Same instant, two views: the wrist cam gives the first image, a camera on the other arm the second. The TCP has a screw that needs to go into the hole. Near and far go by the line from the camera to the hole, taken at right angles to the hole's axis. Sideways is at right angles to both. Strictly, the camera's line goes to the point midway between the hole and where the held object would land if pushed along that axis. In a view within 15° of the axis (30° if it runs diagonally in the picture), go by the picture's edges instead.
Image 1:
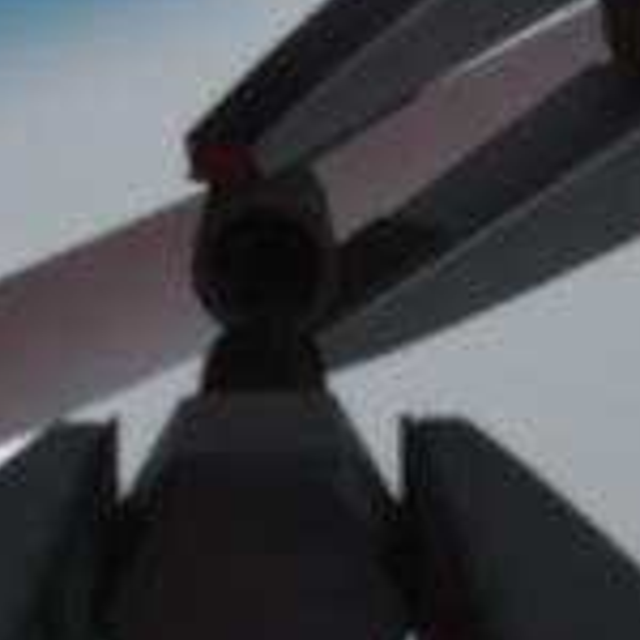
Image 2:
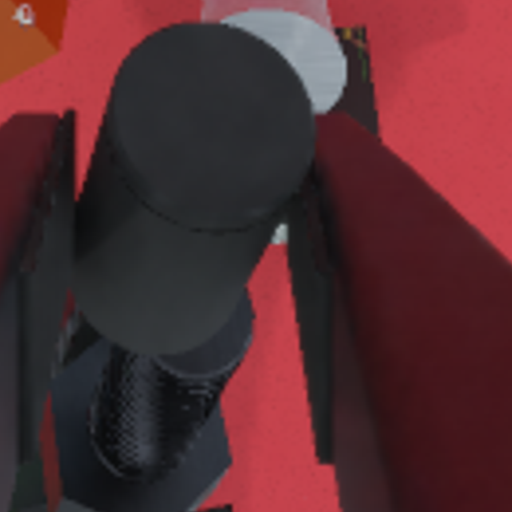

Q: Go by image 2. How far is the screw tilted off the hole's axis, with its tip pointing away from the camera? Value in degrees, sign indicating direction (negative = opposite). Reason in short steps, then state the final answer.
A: Tip at [194, 310]
50 mm back along its center line: [129, 443]
If it were straight, that would be at [129, 443]
The difference has a component of 0.0 px closer to the camera
At about 7.35 px/mm, that's 0.0 / 7.35 = 0.0 mm
Its rear end leans asin(0.0 / 50) = 0° that way
Final answer: 0
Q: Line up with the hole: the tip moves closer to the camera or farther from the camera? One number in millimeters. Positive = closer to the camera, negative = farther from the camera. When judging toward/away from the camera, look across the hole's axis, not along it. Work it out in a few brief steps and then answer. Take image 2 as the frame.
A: Image 2: tip at [194, 310], hole at [155, 257]
Image 1: tip at [263, 376], hole at [264, 267]
Let g be the gap along the axis, d the offset away from image 2's camera, and s the offset to the right in image 2
s ≈ 6.7 mm
In image 2 it looks 3.4 mm out along the axis: 0.42 g - 0.91 d + 0.05 s = 3.4
In image 1 it looks 13.0 mm out along the axis: 0.25 g + 0.6 d + 0.75 s = 13.0
Solving: g = 19.0 mm, d = 5.4 mm
Final answer: 5.4
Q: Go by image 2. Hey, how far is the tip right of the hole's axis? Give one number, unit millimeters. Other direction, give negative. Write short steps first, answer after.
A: Tip at [194, 310], hole at [155, 257]
Gap along the axis ≈ 18.7 mm
Pushed straight in, it lands at [226, 245]
Its miss has a component of 60.5 px right
Scale that way ≈ 8.98 px/mm
Offset = 60.5 / 8.98 = 6.7 mm
Final answer: 6.7
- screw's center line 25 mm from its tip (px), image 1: [261, 458]
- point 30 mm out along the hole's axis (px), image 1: [262, 336]
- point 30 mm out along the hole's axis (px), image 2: [114, 356]
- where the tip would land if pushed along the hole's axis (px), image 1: [264, 329]
